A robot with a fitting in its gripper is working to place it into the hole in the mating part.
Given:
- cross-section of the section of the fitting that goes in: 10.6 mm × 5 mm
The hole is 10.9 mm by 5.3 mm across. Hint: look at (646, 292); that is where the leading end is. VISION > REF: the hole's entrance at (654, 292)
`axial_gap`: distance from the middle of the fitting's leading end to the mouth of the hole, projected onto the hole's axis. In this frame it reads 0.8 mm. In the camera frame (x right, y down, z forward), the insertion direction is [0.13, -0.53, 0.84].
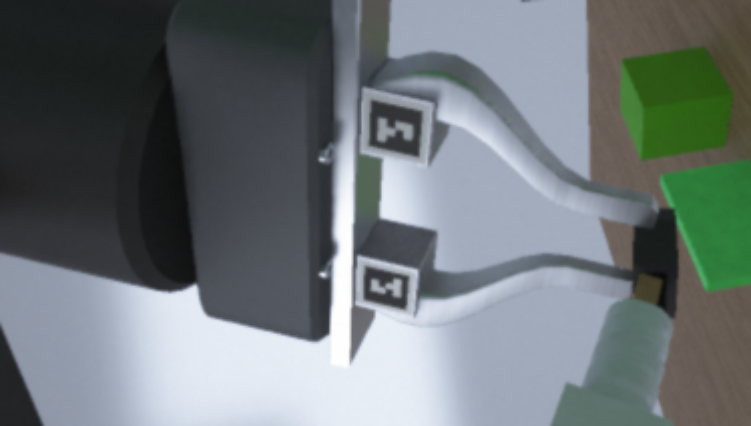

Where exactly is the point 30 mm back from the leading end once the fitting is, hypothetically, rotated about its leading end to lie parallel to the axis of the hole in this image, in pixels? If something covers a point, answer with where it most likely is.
(645, 391)
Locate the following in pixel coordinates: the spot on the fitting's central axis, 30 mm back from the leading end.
(619, 388)
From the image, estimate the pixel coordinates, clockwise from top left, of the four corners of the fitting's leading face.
(641, 273), (662, 280), (650, 311), (630, 304)
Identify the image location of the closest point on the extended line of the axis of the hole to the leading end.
(654, 294)
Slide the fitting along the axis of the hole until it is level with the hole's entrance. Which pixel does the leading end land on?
(646, 290)
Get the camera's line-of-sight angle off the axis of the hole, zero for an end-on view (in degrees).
40°
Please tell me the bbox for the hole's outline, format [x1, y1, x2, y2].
[642, 273, 667, 311]
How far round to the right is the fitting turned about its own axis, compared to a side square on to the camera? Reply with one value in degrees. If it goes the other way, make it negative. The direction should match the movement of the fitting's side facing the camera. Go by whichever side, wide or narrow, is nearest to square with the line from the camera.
3
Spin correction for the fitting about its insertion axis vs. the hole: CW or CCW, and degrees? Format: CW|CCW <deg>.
CCW 14
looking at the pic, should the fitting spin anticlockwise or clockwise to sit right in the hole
anticlockwise
